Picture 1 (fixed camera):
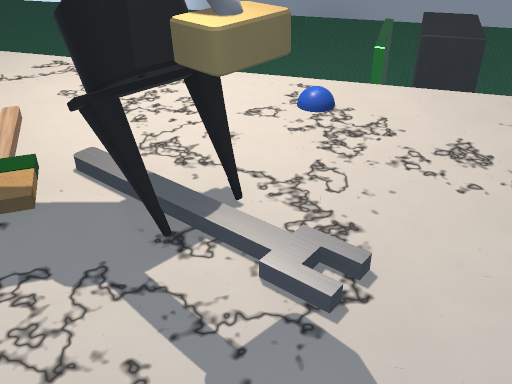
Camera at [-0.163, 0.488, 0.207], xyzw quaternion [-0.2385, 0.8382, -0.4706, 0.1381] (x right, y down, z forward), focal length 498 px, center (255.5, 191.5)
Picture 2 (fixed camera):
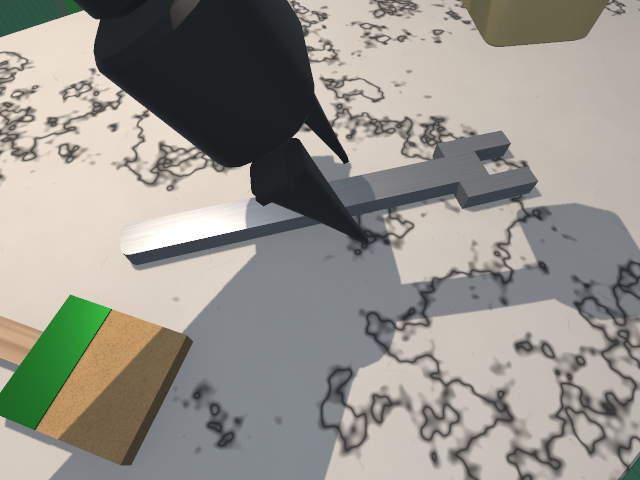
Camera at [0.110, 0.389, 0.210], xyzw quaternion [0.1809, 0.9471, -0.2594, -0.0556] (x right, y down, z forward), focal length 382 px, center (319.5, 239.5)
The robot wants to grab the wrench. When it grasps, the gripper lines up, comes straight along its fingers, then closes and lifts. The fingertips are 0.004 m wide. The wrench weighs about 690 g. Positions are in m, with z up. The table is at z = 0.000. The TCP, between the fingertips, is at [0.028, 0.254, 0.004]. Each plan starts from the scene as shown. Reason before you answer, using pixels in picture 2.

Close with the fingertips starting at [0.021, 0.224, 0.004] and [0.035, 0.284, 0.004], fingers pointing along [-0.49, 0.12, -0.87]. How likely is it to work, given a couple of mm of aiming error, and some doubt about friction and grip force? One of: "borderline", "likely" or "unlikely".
Open fingertips: [346, 162] and [364, 236]
Their height above the table: 0.004 m
Way in: clear.
The fingers overlap it by 0.011 m from their tips.
Width at the pads: 0.023 m
Once gripped, the pads press on it about 5° from head-on.
Weight: about 690 g
Center of mass: [353, 196]
The pads can hold that.
Answer: likely

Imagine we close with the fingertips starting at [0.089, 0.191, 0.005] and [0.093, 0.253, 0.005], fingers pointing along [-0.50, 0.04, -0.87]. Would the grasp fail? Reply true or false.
Open fingertips: [241, 155] and [261, 225]
Their height above the table: 0.005 m
Way in: a finger hits the wrench at [249, 221].
Answer: true
